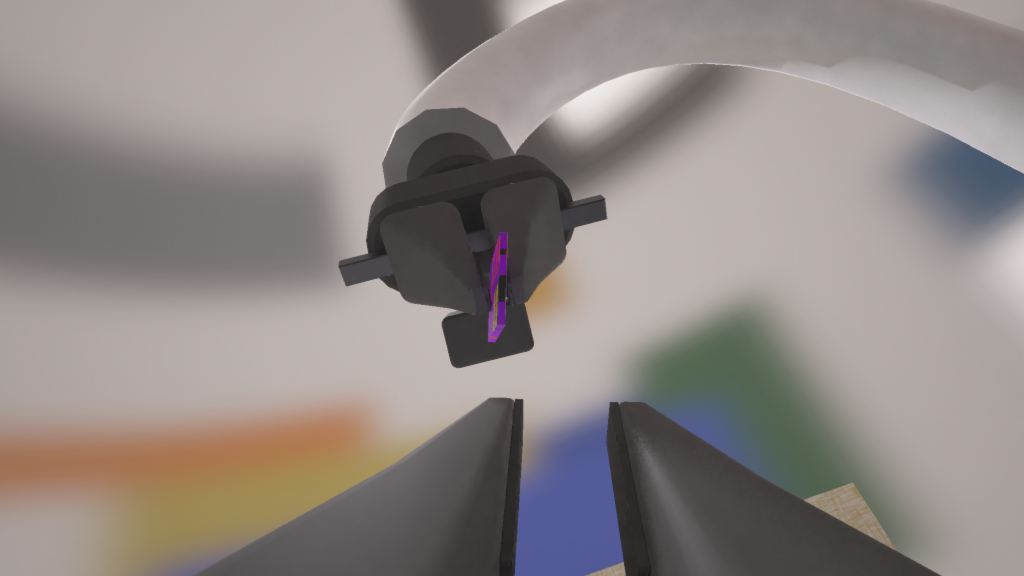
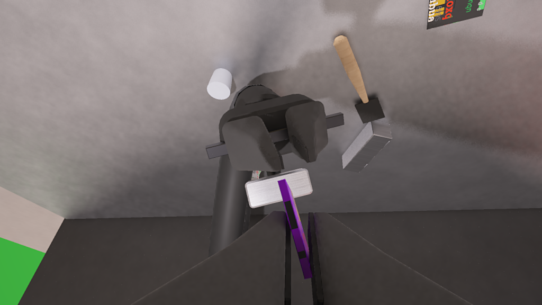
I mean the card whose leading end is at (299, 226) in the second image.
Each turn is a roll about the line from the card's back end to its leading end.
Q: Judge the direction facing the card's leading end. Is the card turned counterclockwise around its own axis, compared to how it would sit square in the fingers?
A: No

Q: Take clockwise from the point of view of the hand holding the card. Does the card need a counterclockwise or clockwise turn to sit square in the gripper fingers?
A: Clockwise
